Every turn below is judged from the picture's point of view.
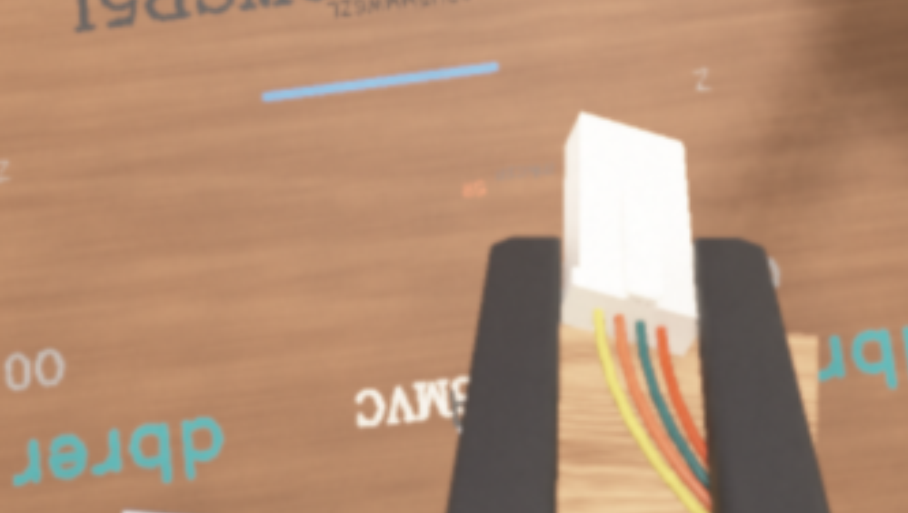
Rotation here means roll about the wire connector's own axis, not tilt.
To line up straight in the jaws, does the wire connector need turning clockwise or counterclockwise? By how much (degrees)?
20.3° counterclockwise

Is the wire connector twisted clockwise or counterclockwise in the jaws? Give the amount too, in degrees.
20.3° clockwise
